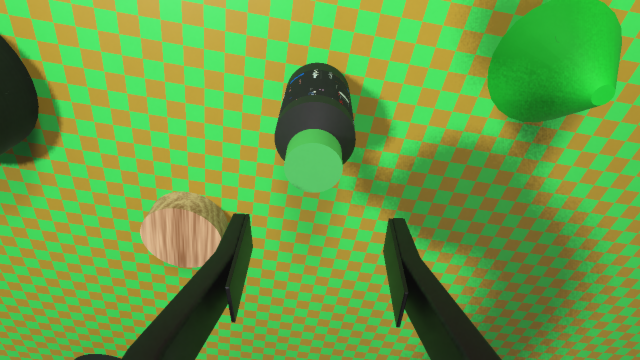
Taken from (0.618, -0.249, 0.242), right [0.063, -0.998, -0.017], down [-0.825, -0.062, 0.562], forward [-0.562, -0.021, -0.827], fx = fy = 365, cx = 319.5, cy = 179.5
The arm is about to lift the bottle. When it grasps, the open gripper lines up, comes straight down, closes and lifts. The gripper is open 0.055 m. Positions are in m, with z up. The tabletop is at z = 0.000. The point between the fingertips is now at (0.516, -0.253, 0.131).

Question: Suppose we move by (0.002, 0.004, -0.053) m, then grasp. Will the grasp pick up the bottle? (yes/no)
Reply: yes
